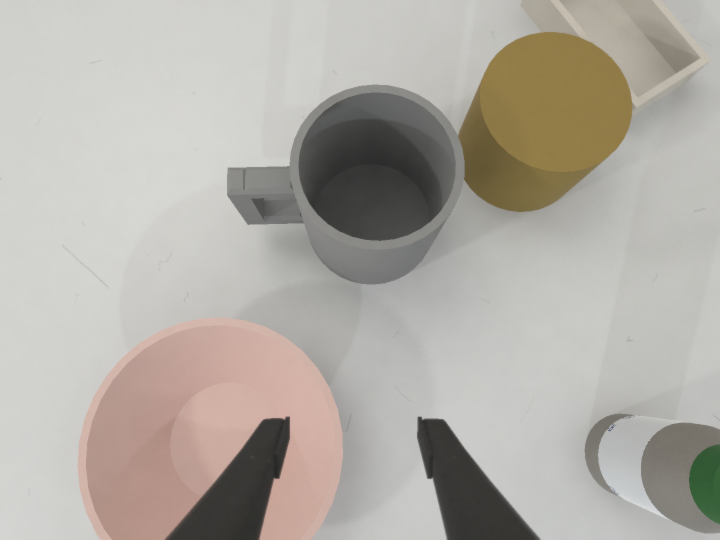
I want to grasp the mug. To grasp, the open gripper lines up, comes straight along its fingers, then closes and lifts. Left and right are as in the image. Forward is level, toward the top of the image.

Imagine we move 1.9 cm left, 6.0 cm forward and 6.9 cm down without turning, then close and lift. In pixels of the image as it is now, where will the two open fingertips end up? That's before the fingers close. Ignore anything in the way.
[269, 268] and [352, 268]

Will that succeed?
No.
